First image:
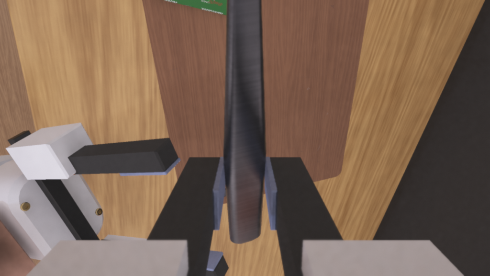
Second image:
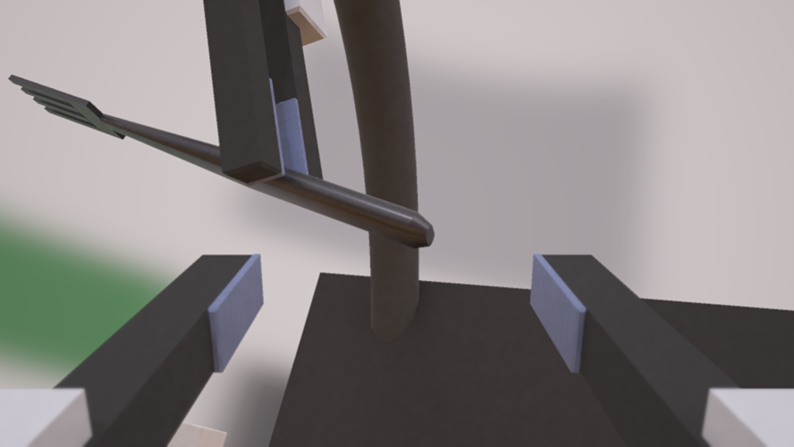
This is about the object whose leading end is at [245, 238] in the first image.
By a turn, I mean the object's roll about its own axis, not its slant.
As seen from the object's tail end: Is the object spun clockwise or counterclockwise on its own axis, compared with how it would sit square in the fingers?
Counterclockwise
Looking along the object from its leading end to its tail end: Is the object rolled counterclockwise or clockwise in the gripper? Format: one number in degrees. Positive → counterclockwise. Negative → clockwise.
-17.3
